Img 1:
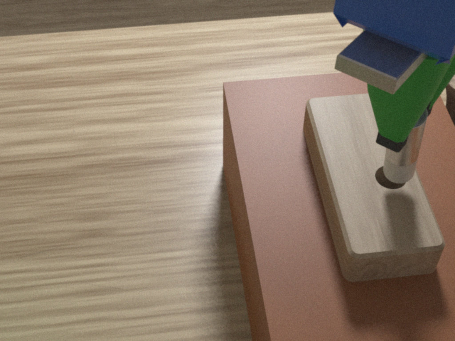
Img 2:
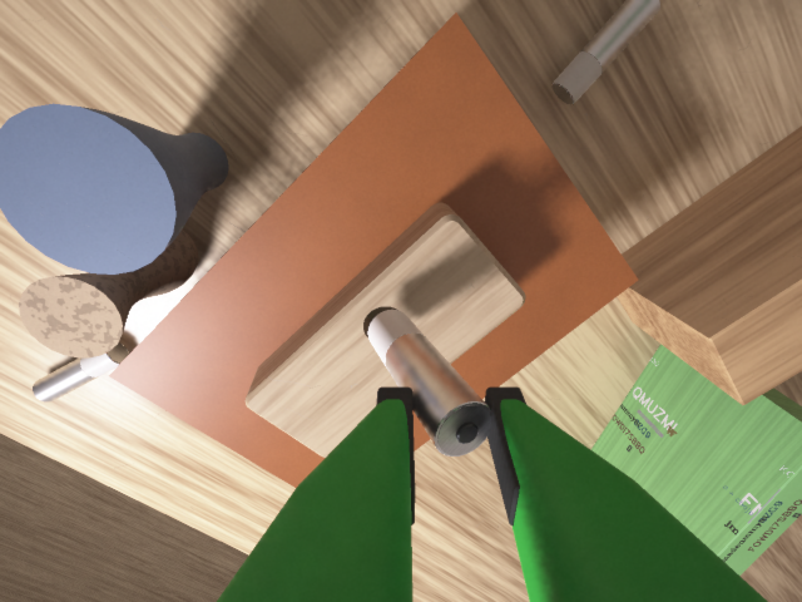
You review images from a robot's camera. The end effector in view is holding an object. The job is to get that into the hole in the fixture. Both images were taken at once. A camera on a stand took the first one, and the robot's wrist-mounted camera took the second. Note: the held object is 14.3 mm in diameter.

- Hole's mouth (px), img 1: (390, 177)
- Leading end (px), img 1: (398, 170)
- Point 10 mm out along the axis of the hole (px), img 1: (394, 163)
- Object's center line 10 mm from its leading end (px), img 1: (400, 159)
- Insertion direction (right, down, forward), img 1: [-0.01, 0.65, 0.76]
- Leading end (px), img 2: (389, 329)
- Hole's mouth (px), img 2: (385, 326)
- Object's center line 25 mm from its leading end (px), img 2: (419, 370)
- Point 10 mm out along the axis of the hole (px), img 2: (386, 341)
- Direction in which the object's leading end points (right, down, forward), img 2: [-0.36, -0.37, 0.86]
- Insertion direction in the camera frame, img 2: [-0.11, -0.42, 0.90]
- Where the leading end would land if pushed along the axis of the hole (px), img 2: (387, 318)
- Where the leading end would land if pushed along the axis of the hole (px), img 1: (395, 181)
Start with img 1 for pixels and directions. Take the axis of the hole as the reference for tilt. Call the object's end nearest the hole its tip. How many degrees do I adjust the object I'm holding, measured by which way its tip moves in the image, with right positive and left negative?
-2.4°
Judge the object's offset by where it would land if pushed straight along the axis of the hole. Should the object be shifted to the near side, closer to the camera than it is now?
No
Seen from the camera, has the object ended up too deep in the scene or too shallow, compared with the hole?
Too shallow
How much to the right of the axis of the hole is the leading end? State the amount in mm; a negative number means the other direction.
2.7
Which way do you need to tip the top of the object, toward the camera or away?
away
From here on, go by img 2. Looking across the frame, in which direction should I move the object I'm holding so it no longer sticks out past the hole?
To the left.
